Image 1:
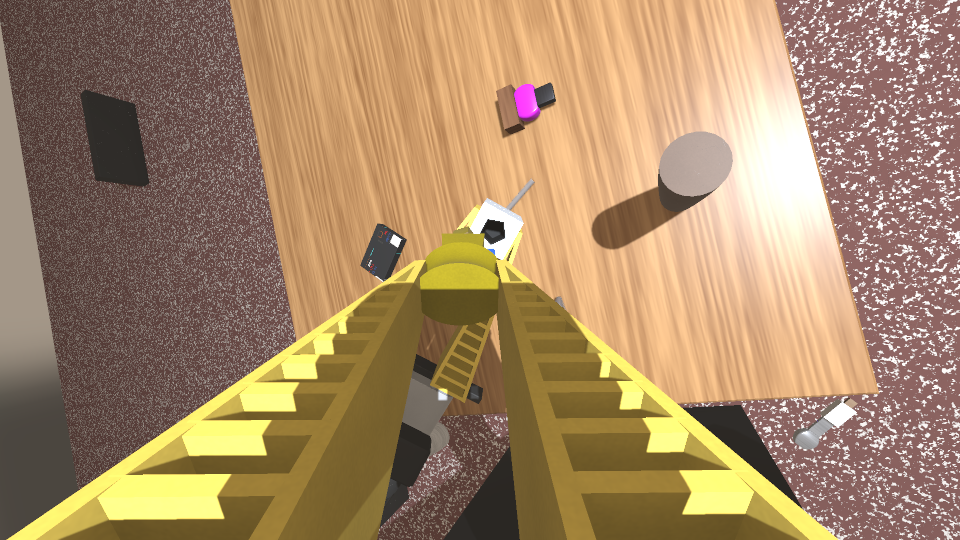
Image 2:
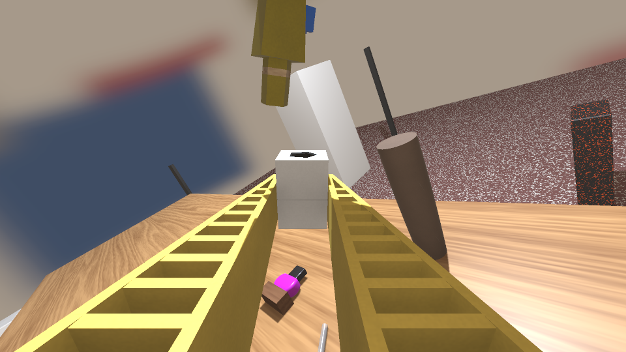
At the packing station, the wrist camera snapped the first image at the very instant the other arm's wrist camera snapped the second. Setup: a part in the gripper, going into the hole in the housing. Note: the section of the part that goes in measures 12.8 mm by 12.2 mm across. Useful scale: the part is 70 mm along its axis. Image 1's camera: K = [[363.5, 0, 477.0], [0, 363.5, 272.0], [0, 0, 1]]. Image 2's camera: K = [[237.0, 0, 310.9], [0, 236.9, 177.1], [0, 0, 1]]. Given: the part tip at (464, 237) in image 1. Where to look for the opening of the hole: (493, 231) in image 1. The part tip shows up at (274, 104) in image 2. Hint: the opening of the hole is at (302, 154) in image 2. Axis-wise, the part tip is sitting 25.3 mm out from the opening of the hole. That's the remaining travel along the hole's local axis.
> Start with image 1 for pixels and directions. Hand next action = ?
Swing the part's tail end 5° left and 7° toward the top of the picture, pivoting on its tip. Turn it 28° clockwise, as seen from its tail end. Move the part 14.4 mm right. Then push it straight in.

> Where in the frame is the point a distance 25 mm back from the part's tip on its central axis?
(463, 253)

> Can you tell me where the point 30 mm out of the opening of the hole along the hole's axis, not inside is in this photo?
(491, 240)

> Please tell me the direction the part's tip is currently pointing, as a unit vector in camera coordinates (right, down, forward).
[-0.01, -0.37, 0.93]

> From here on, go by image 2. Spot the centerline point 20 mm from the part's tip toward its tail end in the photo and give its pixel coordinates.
(277, 58)

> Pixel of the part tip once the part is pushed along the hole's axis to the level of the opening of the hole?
(276, 157)

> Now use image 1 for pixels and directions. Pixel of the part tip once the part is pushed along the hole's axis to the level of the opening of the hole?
(468, 230)

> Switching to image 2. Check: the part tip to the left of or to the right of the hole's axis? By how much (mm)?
Left, 13.4 mm

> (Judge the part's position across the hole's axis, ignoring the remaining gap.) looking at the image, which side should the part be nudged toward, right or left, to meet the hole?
right

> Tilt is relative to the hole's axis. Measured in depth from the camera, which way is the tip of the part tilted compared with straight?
Away from the camera

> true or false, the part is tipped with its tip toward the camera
false
